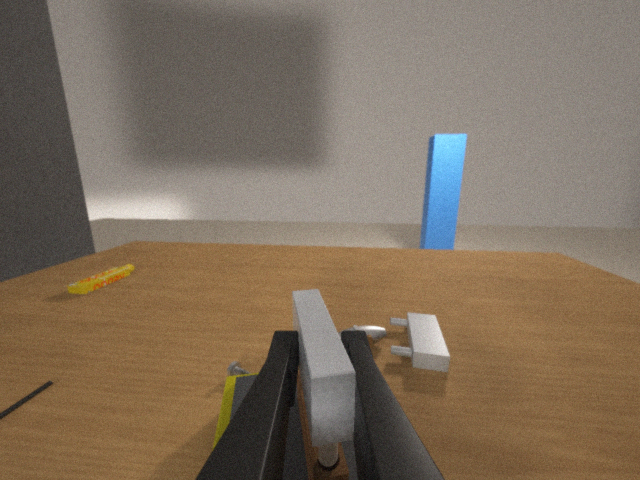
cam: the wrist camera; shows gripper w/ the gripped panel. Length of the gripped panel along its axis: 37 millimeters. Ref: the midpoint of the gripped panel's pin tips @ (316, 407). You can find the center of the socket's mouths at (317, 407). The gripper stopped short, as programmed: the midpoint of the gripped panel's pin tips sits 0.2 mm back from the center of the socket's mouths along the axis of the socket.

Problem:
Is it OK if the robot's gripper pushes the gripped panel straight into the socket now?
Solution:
Yes. It's lined up and straight, so slide it straight in.
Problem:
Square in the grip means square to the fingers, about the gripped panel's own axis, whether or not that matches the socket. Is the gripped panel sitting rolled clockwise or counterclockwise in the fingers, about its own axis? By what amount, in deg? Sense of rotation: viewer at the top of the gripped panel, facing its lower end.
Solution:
10.6° counterclockwise
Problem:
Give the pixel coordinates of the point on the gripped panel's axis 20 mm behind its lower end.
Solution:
(316, 362)
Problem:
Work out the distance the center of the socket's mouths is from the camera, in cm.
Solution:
12.5 cm
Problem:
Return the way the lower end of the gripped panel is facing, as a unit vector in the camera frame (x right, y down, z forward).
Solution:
[0.01, 0.97, 0.23]
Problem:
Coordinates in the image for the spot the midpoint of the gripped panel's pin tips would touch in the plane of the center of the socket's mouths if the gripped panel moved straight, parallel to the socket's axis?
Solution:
(316, 407)
